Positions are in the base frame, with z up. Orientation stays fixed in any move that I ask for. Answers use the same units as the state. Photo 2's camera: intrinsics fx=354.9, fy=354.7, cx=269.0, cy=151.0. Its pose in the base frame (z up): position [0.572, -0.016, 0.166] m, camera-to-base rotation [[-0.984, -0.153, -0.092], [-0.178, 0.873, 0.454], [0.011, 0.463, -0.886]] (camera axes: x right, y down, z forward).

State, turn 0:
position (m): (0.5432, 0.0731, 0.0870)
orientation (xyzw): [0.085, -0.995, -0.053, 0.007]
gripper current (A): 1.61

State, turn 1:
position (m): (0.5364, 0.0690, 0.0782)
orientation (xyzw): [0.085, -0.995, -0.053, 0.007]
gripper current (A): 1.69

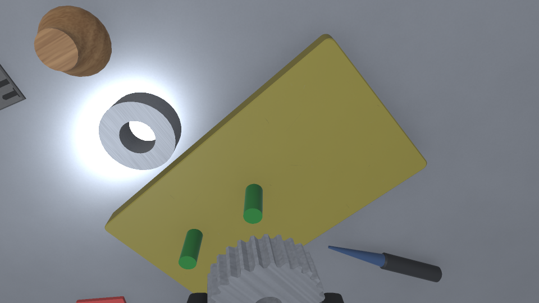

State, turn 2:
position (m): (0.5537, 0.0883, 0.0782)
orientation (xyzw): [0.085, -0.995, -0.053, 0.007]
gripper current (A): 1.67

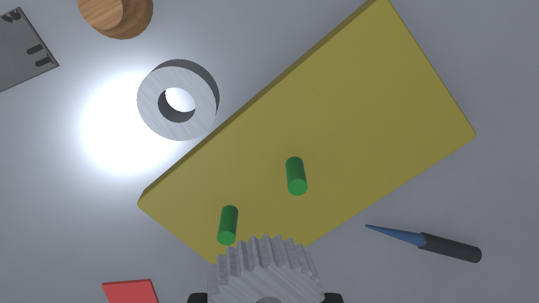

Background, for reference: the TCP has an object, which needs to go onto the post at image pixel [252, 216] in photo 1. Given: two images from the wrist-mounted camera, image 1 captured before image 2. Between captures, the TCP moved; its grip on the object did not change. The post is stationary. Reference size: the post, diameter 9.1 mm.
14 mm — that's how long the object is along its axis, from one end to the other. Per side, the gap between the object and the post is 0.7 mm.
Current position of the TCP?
(0.5537, 0.0883, 0.0782)
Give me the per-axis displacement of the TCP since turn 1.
(0.0173, 0.0193, 0.0000)
